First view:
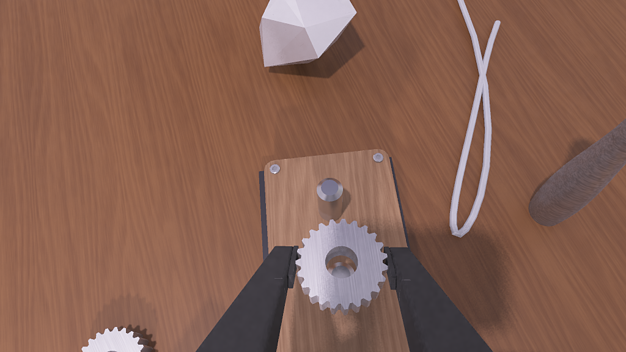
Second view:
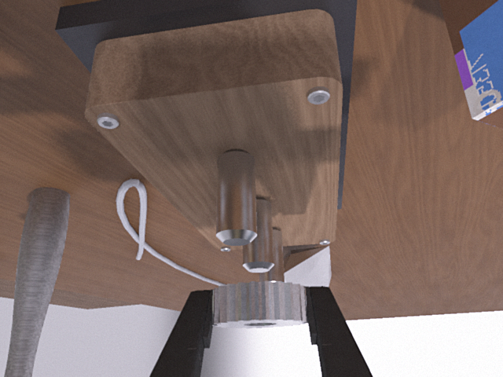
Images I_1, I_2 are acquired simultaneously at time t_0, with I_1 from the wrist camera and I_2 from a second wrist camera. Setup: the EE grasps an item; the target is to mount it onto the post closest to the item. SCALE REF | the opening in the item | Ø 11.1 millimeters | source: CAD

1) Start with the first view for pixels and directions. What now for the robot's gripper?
It's lined up and straight, so push it straight on.
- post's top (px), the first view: [340, 275]
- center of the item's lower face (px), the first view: [341, 270]
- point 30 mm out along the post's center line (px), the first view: [341, 251]
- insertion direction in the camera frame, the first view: [0.05, 0.45, 0.89]
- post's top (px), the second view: [258, 270]
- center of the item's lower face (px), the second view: [259, 289]
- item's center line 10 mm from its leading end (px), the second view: [259, 320]
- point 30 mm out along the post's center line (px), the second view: [261, 364]
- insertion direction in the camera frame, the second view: [-0.03, -0.92, 0.39]
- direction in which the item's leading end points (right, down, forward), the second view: [-0.03, -0.92, 0.39]
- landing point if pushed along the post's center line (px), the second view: [258, 270]
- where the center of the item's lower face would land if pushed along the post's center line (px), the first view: [340, 274]
